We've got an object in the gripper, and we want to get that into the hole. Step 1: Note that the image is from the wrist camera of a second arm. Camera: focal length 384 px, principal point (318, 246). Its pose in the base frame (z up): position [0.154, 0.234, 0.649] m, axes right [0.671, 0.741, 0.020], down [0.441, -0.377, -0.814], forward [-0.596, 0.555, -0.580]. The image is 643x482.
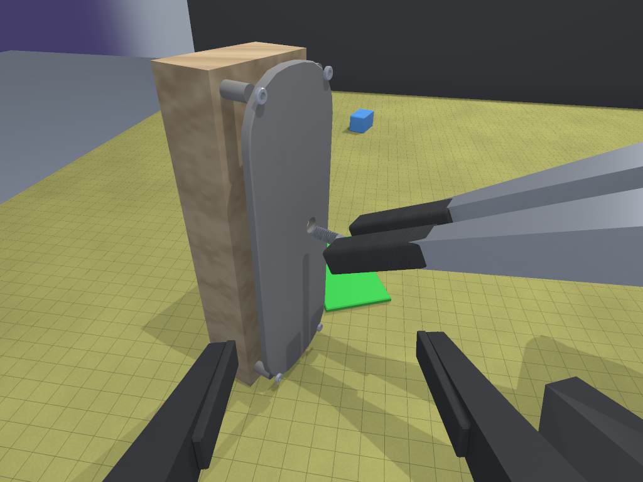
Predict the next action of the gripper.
Swing the object's back end 2° toward the top of the picture, pivoting on its tip. Shift the object 2 mm toward the top of the picture and 4 mm to the far side. Then guide it straight in.

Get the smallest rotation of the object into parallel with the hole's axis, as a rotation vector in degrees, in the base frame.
[1, -2, 1]

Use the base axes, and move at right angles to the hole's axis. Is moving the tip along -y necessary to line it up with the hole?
no

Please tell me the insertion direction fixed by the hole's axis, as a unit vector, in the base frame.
[-0.96, -0.28, 0.00]

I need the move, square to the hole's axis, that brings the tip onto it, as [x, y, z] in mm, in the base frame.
[-1.1, 3.8, -0.8]
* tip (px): (315, 231)
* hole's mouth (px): (311, 225)
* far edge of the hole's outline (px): (314, 226)
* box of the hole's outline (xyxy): [306, 217, 315, 233]
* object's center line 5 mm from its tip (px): (326, 235)
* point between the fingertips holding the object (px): (346, 243)
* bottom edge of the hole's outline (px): (308, 233)
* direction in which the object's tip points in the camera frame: [-0.84, -0.35, 0.40]
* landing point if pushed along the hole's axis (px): (305, 228)
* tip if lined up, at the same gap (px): (320, 228)
